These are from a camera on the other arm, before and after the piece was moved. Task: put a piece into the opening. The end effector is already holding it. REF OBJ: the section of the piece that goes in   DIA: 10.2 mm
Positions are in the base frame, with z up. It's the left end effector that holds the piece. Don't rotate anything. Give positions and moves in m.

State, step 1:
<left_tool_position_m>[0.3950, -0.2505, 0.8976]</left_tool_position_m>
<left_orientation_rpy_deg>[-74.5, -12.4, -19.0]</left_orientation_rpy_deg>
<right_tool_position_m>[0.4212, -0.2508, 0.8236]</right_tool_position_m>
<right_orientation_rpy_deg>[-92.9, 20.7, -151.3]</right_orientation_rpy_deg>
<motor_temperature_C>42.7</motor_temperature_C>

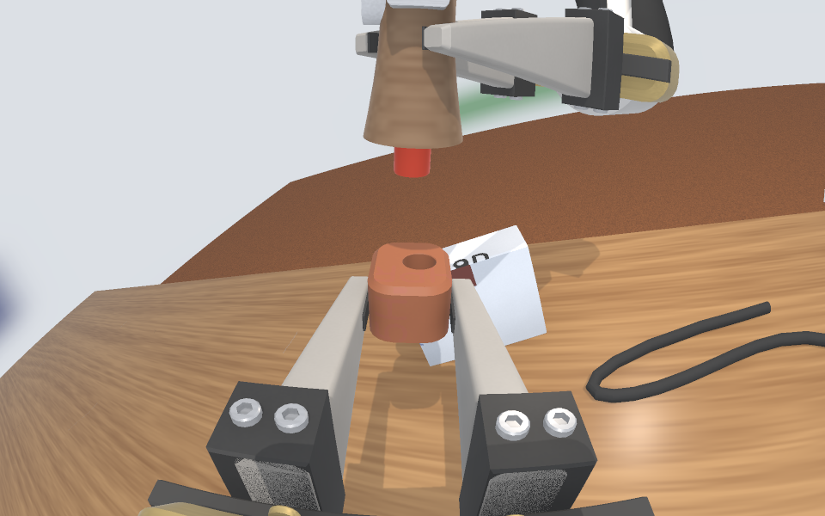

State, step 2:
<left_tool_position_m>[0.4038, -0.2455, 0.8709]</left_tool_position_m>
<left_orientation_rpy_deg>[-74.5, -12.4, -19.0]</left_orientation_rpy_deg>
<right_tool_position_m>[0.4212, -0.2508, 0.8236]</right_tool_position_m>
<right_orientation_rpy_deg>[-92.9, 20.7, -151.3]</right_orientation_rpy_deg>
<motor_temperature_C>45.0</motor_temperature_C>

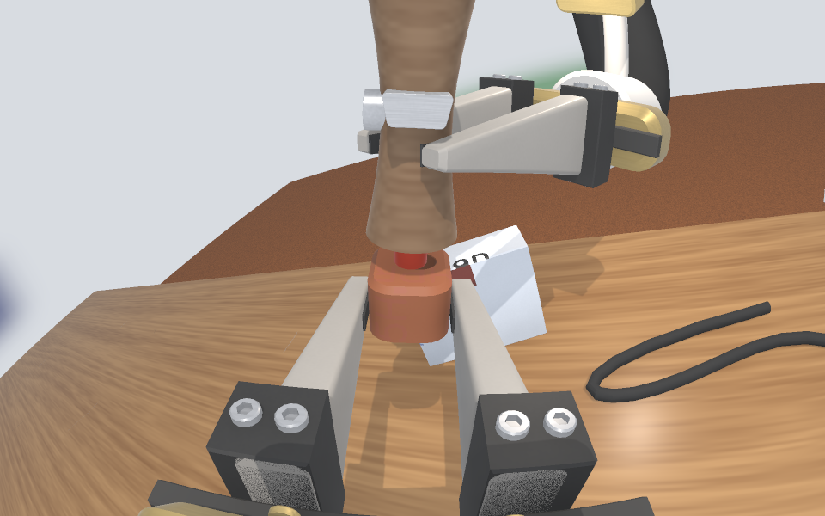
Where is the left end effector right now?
[0.4038, -0.2455, 0.8709]
